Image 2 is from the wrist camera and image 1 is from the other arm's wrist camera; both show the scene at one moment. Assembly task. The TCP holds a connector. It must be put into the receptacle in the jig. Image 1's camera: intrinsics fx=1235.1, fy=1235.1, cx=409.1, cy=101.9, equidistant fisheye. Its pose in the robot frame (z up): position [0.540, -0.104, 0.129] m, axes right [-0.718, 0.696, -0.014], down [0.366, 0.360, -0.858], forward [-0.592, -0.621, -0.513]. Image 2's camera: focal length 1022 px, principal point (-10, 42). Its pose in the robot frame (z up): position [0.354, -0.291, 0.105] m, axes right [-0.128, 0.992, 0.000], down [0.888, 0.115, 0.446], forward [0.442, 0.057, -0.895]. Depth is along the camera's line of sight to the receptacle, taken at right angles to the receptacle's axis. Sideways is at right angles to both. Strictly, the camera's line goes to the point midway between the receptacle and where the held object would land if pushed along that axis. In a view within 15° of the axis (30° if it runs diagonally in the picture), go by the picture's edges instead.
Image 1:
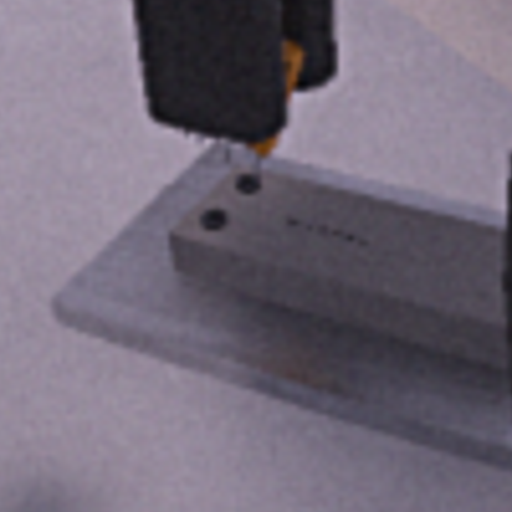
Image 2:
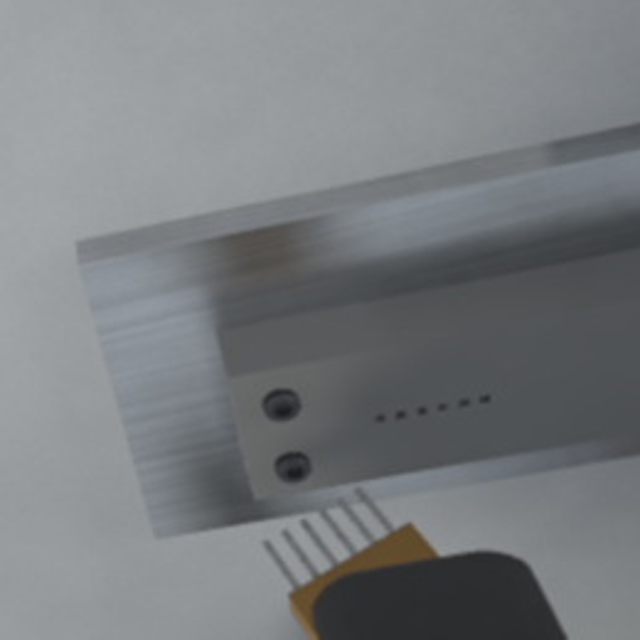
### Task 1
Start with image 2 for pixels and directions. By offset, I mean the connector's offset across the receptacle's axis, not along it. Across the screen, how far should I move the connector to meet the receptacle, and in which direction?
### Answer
17.8 mm to the right

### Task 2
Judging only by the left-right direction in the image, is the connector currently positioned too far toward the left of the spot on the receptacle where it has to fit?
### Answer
Yes

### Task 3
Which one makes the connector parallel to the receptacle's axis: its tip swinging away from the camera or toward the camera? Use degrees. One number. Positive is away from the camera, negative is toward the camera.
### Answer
11

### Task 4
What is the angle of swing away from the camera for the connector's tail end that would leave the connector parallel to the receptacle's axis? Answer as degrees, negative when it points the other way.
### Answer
-11

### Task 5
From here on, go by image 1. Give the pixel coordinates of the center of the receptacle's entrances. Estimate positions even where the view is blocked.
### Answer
(327, 231)

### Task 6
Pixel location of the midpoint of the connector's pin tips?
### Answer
(220, 155)

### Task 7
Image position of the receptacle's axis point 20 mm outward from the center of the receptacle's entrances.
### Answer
(321, 123)

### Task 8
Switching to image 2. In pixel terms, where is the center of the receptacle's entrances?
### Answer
(432, 409)

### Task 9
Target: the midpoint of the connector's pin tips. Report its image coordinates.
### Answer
(311, 515)

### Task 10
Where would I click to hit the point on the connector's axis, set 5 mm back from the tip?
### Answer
(339, 552)

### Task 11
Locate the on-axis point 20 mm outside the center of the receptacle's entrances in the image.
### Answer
(506, 555)

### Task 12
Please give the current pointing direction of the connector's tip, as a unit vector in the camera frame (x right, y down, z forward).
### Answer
[-0.37, -0.44, 0.82]

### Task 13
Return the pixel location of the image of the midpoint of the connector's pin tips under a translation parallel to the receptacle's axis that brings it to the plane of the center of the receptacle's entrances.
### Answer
(288, 443)

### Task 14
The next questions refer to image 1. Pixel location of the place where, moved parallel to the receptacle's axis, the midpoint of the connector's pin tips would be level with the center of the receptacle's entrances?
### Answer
(226, 209)

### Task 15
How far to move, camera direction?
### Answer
8.5 mm toward the camera.

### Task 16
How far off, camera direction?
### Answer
8.5 mm too far from the camera.

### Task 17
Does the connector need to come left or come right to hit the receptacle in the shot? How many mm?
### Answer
Right, 15.8 mm

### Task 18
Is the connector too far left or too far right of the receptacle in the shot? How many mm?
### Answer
Left, 15.8 mm
